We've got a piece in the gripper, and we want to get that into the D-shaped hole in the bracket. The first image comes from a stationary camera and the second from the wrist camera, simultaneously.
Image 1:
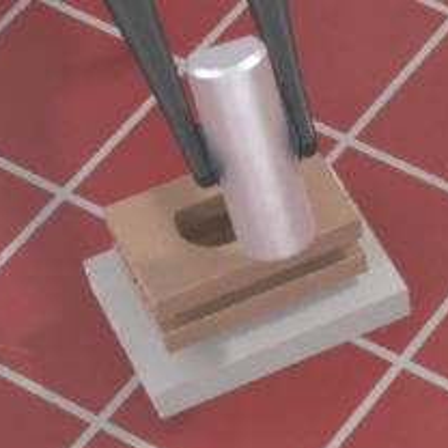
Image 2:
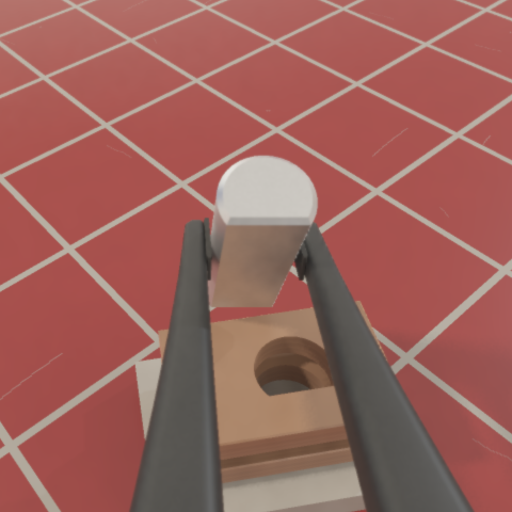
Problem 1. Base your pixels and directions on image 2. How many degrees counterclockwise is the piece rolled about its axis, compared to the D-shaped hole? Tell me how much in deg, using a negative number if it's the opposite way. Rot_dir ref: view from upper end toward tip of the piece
-9.0
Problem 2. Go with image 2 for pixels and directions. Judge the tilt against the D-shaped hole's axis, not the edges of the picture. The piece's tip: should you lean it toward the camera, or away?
toward
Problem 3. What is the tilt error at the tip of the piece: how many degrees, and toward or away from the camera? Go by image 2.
19.0° away from the camera
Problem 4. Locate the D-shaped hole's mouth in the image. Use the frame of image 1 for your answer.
[214, 215]
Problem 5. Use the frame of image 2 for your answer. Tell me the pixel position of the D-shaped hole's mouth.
[294, 370]
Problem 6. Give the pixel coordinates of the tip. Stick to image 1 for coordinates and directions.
[279, 241]
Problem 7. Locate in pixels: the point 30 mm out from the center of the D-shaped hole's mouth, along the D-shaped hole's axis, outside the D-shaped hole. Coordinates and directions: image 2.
[307, 295]
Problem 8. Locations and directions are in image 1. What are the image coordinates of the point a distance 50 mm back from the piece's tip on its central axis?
[227, 62]
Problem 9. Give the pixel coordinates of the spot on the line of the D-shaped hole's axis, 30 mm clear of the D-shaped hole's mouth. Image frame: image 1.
[196, 135]
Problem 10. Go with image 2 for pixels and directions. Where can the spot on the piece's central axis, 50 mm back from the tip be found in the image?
[265, 202]
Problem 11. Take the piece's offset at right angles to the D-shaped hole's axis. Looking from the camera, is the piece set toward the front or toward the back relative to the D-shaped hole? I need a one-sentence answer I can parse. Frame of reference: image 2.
It is set toward the back.
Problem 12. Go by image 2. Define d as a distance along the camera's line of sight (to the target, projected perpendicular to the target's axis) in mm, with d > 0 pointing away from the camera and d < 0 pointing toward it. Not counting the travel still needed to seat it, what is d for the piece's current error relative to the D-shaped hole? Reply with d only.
17.8
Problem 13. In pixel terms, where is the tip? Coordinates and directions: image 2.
[240, 288]
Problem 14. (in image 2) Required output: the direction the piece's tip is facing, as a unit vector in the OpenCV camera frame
[0.00, 0.42, 0.91]
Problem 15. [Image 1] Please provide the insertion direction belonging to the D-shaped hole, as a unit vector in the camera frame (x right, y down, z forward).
[0.03, 0.54, 0.84]
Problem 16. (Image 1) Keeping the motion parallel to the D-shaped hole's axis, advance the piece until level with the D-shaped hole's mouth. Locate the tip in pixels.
[282, 261]
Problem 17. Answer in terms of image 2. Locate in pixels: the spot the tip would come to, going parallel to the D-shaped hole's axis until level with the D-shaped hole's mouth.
[239, 306]
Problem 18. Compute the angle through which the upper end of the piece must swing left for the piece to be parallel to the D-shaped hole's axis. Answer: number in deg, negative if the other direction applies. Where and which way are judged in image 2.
+6.0
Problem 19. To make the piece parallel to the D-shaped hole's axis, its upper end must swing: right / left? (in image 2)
left
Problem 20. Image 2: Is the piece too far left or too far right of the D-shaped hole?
left
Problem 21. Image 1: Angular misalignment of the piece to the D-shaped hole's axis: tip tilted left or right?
right
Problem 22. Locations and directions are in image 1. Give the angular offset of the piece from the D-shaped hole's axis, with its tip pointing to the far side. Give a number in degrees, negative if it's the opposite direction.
-19.5
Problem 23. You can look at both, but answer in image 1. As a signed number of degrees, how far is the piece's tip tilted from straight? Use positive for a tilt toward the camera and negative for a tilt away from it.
+19.5°
